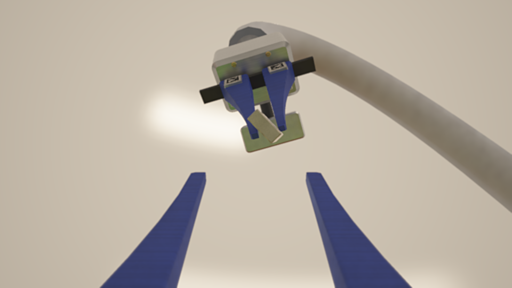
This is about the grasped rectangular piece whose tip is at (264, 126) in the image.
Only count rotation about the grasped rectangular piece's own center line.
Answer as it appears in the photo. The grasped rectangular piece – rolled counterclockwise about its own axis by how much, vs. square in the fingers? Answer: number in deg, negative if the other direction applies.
29
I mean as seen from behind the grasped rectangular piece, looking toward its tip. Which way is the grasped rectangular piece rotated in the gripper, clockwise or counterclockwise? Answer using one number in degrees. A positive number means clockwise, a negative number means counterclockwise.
29
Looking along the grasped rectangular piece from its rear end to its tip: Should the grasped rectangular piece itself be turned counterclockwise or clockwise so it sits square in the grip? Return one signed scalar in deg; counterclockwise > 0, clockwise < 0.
29
